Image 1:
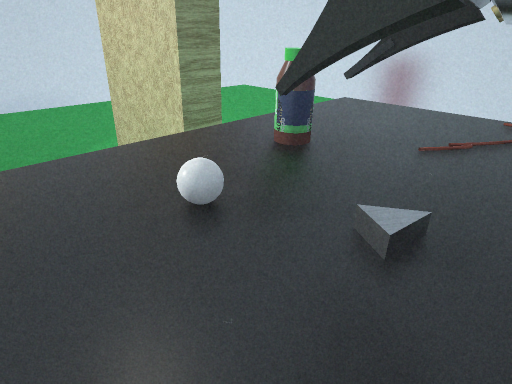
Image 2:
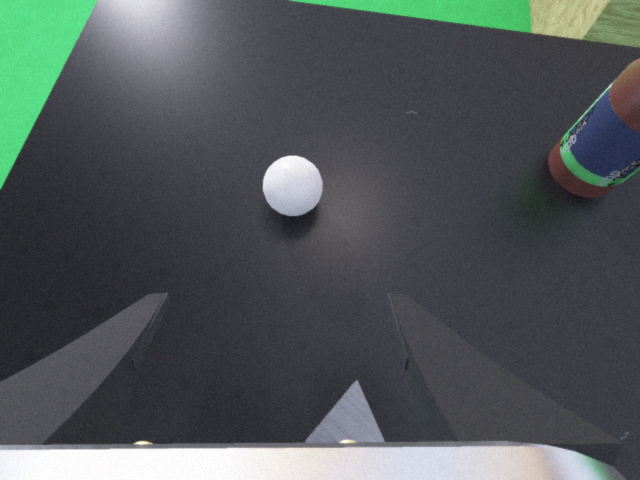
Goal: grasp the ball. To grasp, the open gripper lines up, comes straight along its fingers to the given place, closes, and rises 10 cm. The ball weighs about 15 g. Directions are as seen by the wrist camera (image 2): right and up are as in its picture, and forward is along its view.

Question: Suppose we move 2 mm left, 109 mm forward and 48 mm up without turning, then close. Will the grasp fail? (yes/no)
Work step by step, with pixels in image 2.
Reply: Open fingertips: (229, 193) and (354, 194)
Their height above the table: 18 mm
Way in: clear.
The fingers overlap it by 14 mm from their tips.
Width at the pads: 34 mm
Once gripped, the pads press on it about 20° from head-on.
Weight: about 15 g
Center of mass: (292, 186)
The pads can hold that.
Answer: no

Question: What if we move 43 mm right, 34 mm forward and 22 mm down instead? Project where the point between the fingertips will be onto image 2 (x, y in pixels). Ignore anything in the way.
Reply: (387, 337)

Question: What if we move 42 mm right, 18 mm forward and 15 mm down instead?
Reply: (389, 329)

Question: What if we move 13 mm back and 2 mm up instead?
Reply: (274, 298)

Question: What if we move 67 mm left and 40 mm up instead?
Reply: (86, 183)

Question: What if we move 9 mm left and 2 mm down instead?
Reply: (253, 304)

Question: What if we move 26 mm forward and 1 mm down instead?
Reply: (284, 292)

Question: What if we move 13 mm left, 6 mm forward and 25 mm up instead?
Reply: (243, 226)

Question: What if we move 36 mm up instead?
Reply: (278, 194)
